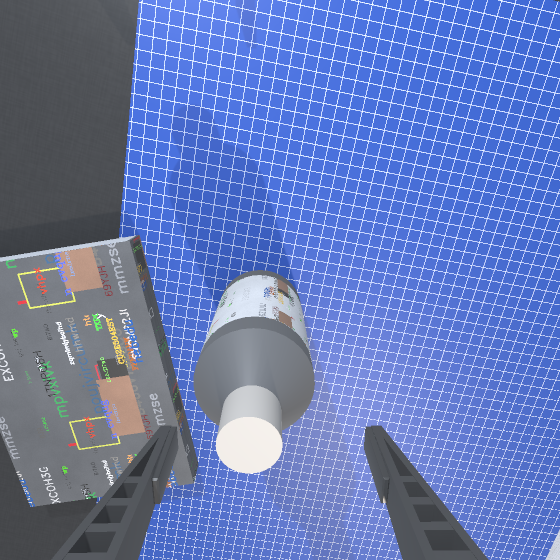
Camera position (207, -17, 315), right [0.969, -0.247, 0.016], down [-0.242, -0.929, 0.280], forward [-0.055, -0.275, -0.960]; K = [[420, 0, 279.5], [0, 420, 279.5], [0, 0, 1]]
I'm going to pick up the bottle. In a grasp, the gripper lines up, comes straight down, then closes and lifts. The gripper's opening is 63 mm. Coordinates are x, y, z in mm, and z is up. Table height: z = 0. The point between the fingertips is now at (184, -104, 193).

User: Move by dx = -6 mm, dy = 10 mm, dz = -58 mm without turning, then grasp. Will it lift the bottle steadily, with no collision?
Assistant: No.

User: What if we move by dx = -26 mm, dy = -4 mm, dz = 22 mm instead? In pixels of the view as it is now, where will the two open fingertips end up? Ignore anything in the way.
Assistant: (79, 517) and (294, 517)

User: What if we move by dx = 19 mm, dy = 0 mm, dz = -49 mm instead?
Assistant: (241, 357) and (382, 358)

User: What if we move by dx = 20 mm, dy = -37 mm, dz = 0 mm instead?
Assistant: (263, 510) and (438, 509)

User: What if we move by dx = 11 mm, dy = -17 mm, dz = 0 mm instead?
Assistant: (222, 471) and (403, 471)

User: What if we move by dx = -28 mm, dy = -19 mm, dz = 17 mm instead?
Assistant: (100, 541) and (301, 540)

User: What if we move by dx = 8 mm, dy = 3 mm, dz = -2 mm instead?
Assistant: (199, 420) and (385, 420)

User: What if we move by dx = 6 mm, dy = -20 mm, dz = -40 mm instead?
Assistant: (224, 414) and (366, 414)
